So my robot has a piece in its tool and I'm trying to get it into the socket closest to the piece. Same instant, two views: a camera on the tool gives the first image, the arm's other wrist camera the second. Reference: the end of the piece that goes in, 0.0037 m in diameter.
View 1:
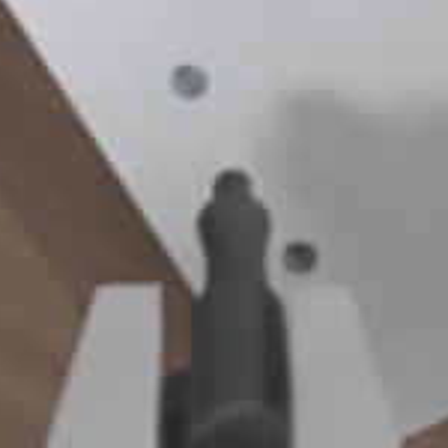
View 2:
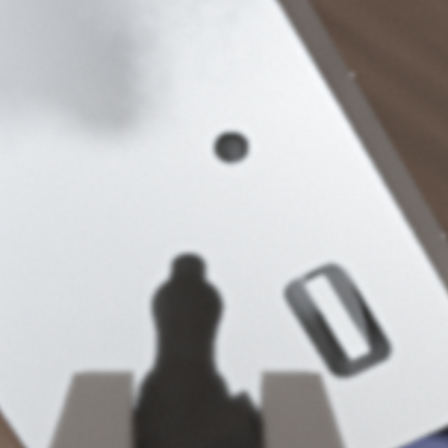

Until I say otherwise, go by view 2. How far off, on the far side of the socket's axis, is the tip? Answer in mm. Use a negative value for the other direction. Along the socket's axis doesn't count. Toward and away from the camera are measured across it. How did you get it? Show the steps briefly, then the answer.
View 2: tip at (188,267), socket at (231,147)
View 1: tip at (232,185), socket at (189,81)
Let g be the gap along the axis, d the offset away from view 2's camera, and s the offset to the right in view 2
s ≈ -4.5 mm
In view 2 it looks 10.9 mm out along the axis: 0.46 g + 0.89 d + 0.03 s = 10.9
In view 1 it looks 9.1 mm out along the axis: 0.47 g - 0.88 d + 0.06 s = 9.1
Solving: g = 21.9 mm, d = 1.1 mm
So: 1.1
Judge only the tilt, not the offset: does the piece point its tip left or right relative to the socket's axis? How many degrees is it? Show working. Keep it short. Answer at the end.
Tip at (188,267)
20 mm back along its center line: (183,401)
If it were straight, that would be at (187,402)
The difference has a component of 3.7 px left
At about 12.43 px/mm, that's 3.7 / 12.43 = 0.3 mm
Its rear end leans asin(0.3 / 20) = 1° that way, so its tip points right
So: 1° right
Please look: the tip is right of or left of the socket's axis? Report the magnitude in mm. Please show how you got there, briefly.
Tip at (188,267), socket at (231,147)
Gap along the axis ≈ 21.9 mm
Pushed straight in, it lands at (189,157)
Its miss has a component of 41.8 px left
Scale that way ≈ 9.36 px/mm
Offset = 41.8 / 9.36 = 4.5 mm
So: 4.5 mm left
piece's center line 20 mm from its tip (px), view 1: (237,322)
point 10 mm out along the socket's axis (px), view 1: (187,130)
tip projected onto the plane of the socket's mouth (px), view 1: (231,71)
